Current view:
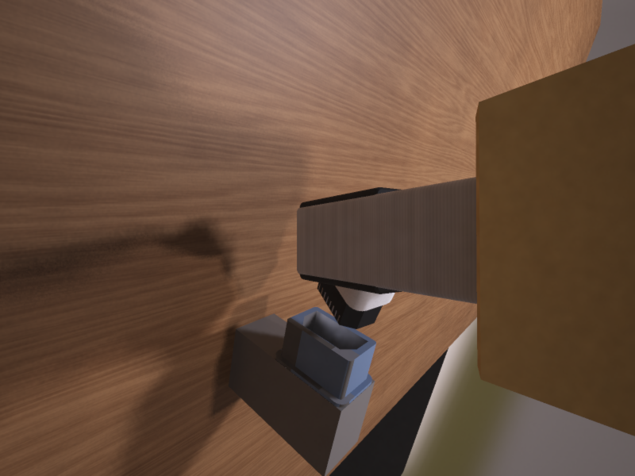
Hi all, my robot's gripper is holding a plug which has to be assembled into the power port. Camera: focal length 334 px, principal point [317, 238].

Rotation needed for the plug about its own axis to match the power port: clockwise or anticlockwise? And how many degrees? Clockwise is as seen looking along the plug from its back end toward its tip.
Anticlockwise, 20 deg
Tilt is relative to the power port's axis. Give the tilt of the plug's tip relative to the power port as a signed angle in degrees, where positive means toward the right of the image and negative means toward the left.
-4°
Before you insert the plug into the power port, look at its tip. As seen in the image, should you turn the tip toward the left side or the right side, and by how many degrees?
The right side, 4 degrees
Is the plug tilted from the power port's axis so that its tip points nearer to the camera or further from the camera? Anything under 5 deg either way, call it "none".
Further
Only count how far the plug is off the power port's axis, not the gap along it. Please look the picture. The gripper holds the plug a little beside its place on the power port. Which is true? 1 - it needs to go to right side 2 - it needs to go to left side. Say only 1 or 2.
2
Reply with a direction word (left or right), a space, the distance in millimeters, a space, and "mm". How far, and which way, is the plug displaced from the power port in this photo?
right 1.5 mm
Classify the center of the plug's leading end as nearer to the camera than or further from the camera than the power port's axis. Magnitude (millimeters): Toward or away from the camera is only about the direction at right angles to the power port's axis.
Further, 2.9 mm
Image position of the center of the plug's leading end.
[342, 301]
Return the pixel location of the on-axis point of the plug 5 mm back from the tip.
[345, 292]
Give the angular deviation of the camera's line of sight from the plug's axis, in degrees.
41 deg
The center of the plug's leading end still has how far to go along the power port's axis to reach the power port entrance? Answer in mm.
10.5 mm
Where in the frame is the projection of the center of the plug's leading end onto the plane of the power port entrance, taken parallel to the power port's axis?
[336, 327]
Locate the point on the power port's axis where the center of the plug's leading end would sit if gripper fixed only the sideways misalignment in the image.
[337, 304]
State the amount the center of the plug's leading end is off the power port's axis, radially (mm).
3.3 mm
